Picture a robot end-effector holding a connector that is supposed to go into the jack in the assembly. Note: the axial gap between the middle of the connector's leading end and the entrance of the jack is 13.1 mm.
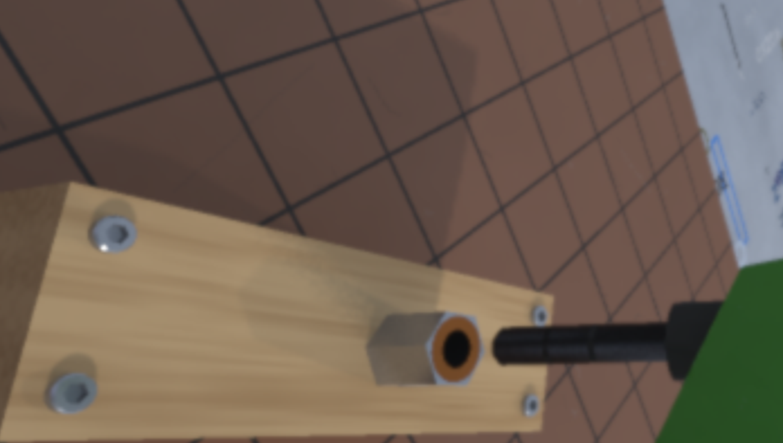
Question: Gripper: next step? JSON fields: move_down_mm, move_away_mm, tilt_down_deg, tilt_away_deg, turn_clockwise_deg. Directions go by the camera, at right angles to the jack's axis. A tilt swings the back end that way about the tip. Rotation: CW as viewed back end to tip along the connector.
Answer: {"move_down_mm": 0.2, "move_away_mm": 4.9, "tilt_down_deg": 0, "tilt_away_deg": -13, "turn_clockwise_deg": 0}
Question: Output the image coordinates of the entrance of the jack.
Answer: x=456, y=348
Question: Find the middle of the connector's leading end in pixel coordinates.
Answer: x=498, y=346
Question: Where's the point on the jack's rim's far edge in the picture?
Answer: x=470, y=348
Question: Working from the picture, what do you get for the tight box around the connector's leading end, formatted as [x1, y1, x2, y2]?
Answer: [491, 332, 504, 360]
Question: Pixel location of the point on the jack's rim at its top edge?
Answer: x=457, y=329
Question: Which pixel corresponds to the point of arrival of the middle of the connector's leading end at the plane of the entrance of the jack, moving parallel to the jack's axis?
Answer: x=435, y=348
